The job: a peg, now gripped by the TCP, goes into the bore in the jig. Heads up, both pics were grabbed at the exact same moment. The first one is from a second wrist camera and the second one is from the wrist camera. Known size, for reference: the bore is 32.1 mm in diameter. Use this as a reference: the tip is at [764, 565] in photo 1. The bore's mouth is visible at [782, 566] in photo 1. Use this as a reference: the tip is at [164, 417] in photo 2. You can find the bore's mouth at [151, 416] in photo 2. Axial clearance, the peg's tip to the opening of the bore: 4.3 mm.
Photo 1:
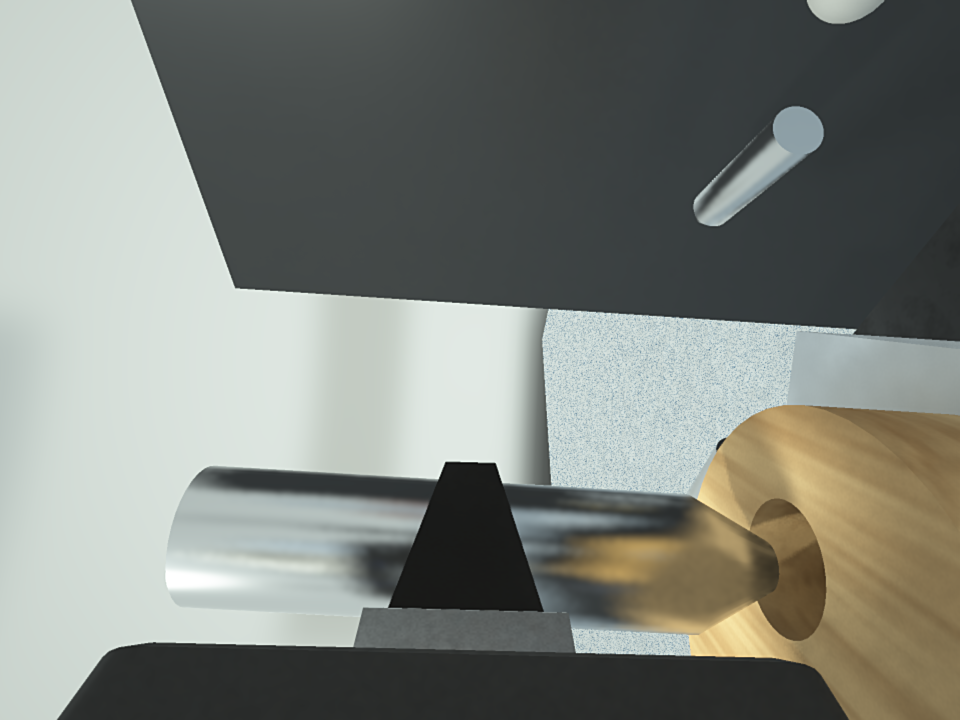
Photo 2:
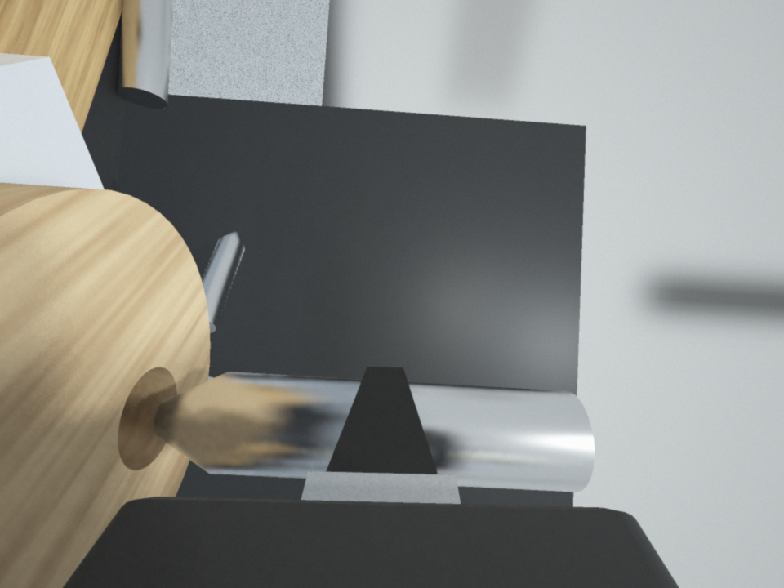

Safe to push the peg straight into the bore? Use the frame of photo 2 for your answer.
Yes. It's lined up and straight, so guide it straight in.
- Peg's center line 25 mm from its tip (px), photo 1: [662, 560]
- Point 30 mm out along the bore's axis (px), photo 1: [659, 559]
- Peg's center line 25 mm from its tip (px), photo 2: [241, 421]
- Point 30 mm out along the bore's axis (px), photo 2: [243, 421]
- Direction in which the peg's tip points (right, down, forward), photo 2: [-1.00, -0.06, -0.03]
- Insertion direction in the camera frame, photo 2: [-1.00, -0.06, -0.03]
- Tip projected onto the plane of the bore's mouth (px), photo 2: [151, 416]
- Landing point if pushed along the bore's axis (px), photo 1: [782, 566]
